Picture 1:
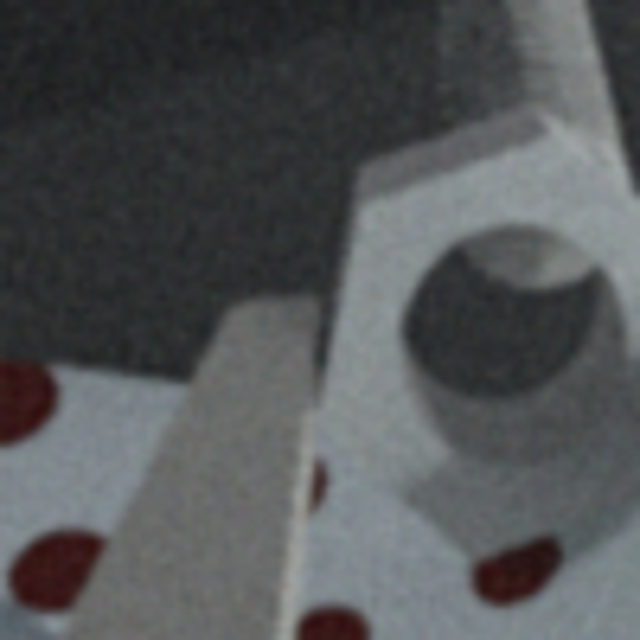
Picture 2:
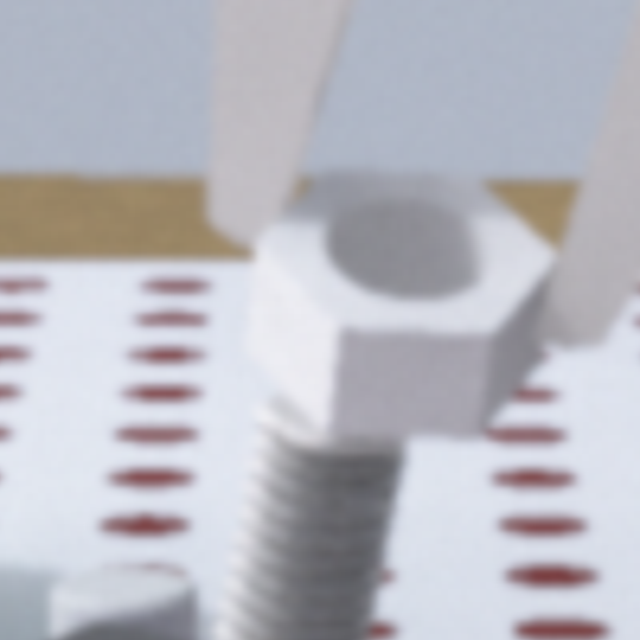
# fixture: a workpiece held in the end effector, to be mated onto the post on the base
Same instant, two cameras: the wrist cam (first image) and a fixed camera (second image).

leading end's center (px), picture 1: (496, 289)
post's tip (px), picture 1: (541, 210)
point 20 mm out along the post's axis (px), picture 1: (569, 380)
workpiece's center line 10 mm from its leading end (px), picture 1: (509, 329)
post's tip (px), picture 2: (336, 417)
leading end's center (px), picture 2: (395, 358)
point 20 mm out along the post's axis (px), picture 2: (375, 227)
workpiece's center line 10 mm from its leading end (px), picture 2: (404, 278)
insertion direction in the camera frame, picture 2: [-0.22, 0.92, 0.31]
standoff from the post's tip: 7 mm
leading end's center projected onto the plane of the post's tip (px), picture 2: (382, 421)
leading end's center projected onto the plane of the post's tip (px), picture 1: (490, 237)
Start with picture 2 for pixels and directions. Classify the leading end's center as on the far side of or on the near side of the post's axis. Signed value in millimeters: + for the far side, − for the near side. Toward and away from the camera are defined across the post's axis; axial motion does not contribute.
2
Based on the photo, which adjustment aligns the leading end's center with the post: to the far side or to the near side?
near side
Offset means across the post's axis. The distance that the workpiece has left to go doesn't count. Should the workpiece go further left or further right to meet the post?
left
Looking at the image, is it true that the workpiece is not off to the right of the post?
No
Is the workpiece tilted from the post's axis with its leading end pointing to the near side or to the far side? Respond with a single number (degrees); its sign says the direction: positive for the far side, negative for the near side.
21
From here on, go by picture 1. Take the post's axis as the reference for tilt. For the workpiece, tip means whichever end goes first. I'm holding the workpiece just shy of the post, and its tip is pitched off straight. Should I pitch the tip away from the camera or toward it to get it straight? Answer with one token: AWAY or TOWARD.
TOWARD
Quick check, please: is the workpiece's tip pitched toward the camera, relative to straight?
No
